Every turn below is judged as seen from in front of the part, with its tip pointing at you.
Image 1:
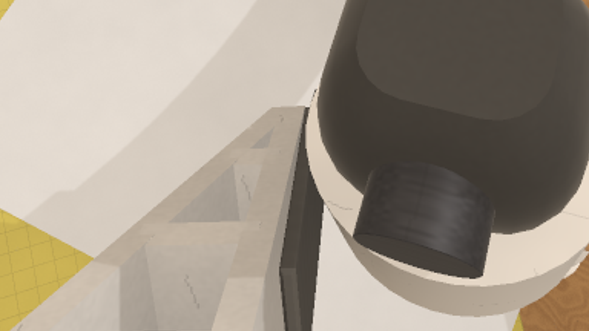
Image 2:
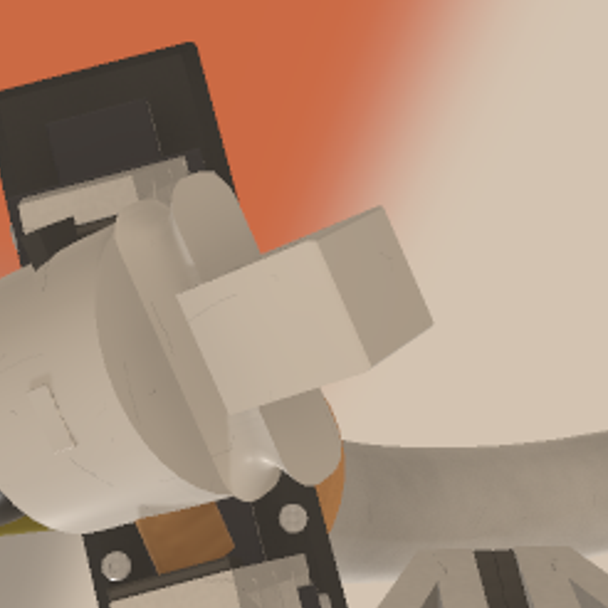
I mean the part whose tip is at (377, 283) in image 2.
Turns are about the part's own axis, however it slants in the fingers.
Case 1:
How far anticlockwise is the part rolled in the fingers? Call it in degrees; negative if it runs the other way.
17
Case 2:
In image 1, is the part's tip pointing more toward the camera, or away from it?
away
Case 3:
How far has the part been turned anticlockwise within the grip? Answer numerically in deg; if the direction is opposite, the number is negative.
17
